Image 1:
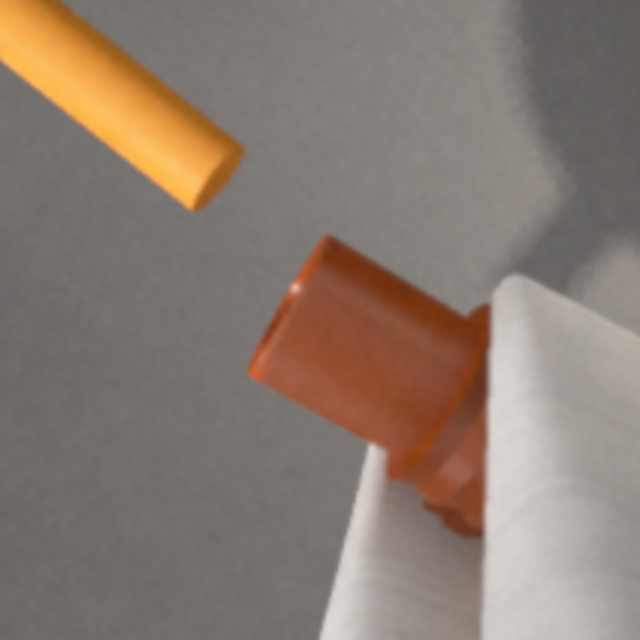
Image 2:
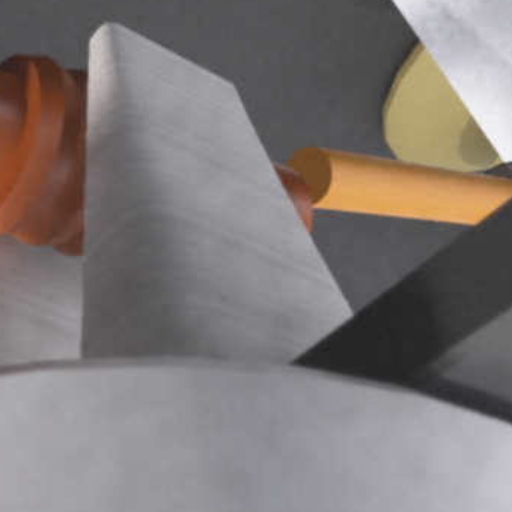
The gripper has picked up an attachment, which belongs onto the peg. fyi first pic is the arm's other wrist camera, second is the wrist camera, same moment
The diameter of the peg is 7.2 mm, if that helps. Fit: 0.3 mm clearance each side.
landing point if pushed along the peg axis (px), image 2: [338, 232]
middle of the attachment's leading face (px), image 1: [286, 303]

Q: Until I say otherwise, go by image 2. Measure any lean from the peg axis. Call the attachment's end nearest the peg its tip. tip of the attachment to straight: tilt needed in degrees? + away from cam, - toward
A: +9.0°

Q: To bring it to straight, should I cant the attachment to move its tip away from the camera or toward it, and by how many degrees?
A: Tip away from the camera, 9.0°
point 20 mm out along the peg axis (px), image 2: [188, 160]
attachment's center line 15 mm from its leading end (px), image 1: [439, 391]
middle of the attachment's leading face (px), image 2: [269, 226]
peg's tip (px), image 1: [218, 179]

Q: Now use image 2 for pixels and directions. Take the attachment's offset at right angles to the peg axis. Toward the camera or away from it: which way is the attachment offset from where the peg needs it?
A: Toward
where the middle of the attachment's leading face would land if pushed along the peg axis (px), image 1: [169, 211]
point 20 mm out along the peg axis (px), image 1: [397, 321]

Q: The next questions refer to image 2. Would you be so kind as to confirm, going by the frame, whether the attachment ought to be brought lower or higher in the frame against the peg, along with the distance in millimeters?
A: Higher, 6.2 mm

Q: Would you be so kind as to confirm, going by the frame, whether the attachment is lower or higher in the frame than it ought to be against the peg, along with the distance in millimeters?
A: Lower, 6.2 mm
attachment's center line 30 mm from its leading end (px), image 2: [31, 149]

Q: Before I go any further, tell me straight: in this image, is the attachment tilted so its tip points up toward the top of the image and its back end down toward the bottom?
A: No

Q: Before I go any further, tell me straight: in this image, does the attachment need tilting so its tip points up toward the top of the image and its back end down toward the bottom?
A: Yes
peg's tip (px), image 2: [307, 176]
